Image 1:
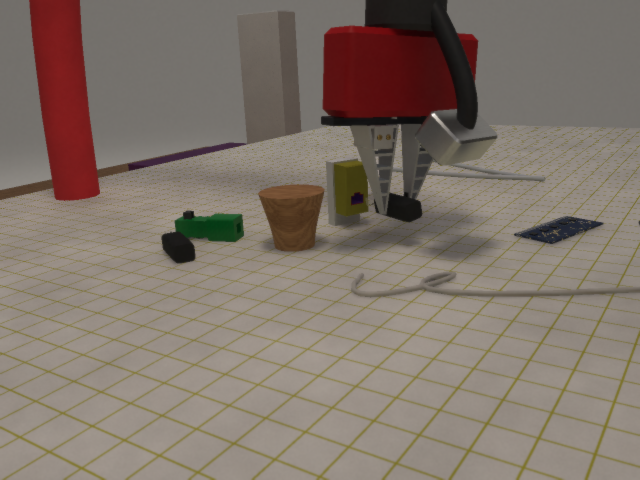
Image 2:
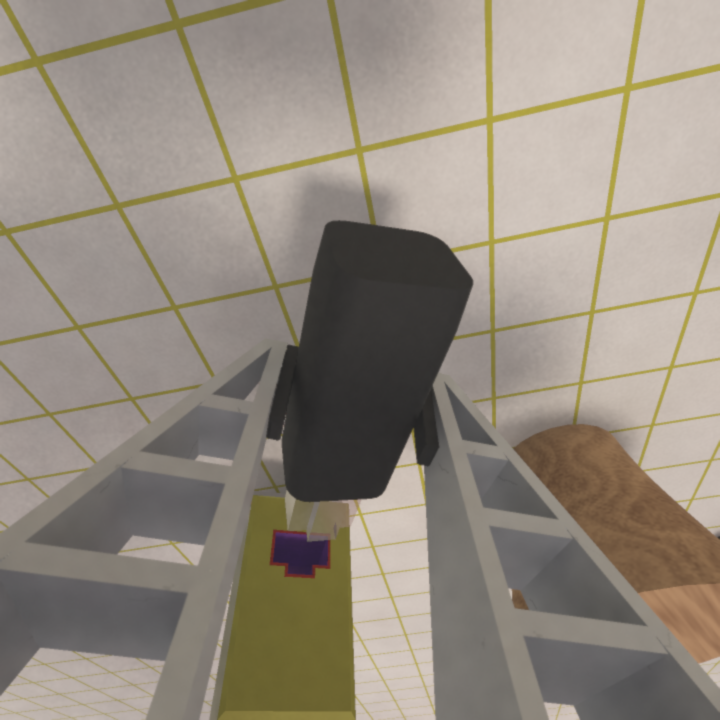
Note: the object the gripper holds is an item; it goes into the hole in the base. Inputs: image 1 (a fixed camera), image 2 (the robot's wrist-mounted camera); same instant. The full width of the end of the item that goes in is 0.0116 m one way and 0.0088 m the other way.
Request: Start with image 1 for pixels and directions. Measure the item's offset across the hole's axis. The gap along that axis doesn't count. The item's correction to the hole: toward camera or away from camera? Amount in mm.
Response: Away from camera, 1.5 mm.
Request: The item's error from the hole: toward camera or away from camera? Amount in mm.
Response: Toward camera, 1.5 mm.
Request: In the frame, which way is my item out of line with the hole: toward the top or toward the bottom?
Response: top
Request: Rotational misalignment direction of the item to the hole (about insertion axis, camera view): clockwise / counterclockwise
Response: counterclockwise
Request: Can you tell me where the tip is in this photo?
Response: (371, 199)
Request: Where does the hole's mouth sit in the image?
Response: (357, 199)
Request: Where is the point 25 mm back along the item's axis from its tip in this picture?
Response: (390, 204)
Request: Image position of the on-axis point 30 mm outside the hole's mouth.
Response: (378, 205)
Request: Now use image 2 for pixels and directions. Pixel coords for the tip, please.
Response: (317, 513)
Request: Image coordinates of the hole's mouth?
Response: (301, 548)
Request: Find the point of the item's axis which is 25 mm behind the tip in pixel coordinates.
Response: (345, 422)
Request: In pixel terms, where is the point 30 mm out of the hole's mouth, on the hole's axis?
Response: (325, 465)
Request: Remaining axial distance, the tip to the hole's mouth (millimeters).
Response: 20.3 mm
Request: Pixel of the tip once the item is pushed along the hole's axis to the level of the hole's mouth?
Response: (301, 565)
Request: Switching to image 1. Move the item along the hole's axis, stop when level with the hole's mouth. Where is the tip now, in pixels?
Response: (356, 195)
